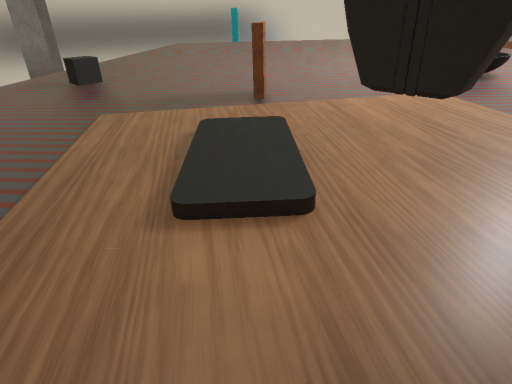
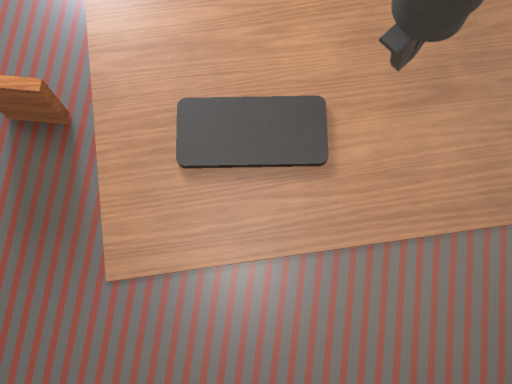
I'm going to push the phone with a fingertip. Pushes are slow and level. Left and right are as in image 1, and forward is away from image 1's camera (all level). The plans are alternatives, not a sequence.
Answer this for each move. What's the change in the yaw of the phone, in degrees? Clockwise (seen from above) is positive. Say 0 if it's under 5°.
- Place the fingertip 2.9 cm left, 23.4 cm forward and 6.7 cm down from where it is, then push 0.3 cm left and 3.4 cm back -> 0
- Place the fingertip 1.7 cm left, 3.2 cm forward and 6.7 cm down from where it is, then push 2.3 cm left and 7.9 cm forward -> 0
